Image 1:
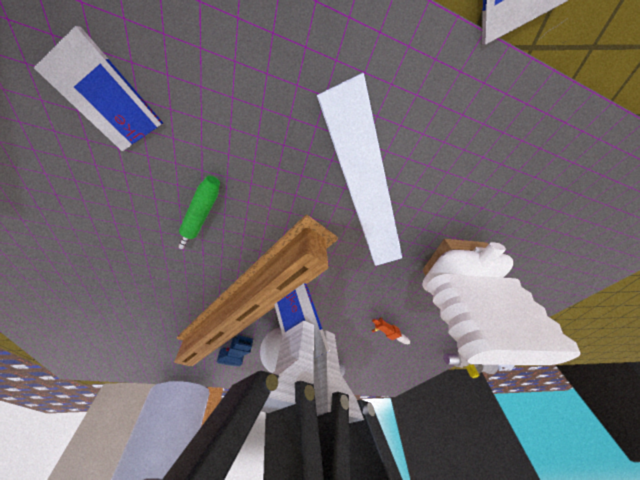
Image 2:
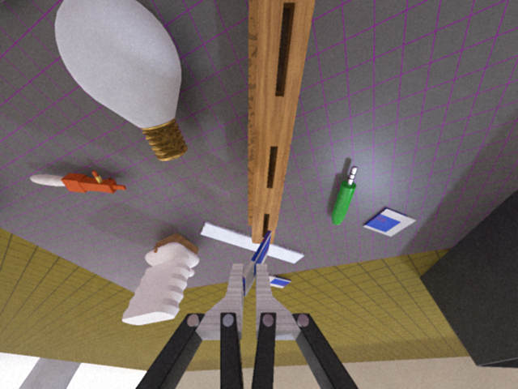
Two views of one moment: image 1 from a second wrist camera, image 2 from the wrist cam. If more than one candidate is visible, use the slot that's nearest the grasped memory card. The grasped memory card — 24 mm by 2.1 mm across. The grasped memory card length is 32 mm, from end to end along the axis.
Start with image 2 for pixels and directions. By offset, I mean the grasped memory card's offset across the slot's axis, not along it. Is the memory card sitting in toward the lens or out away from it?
out
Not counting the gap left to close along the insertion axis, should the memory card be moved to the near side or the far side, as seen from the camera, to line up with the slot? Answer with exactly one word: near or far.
near
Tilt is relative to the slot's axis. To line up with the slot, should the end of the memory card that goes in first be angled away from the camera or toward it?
toward
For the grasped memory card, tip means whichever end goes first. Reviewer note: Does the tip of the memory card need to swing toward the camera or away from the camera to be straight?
The tip needs to swing 3° toward the camera.
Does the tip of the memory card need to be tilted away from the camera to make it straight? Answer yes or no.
no
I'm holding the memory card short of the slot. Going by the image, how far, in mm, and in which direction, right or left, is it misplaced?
2 mm, right
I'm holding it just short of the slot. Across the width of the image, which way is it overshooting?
To the right.
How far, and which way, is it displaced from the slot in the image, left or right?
2 mm right
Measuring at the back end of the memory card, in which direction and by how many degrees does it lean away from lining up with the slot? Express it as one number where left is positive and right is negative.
+25°
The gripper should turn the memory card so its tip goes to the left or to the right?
So the tip goes to the left.
